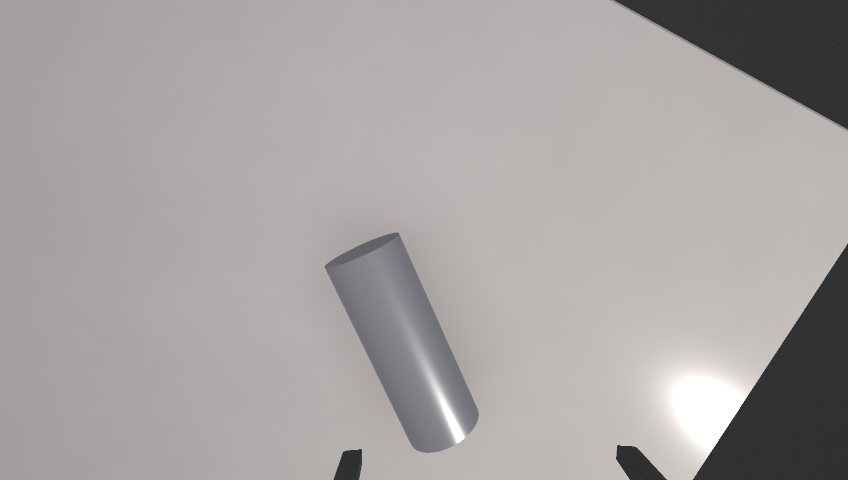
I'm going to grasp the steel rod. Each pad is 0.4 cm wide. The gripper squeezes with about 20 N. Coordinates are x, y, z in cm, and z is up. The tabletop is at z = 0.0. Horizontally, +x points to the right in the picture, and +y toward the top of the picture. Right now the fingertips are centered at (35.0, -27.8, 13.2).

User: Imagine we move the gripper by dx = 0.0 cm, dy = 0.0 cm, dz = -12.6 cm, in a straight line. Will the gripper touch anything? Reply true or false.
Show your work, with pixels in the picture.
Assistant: Path of the gripper's tip: (489, 453) to (452, 304)
Height above the table: 13.2 cm to 0.6 cm
After 9.2 cm, a finger hits the steel rod at (384, 324).
Answer: true
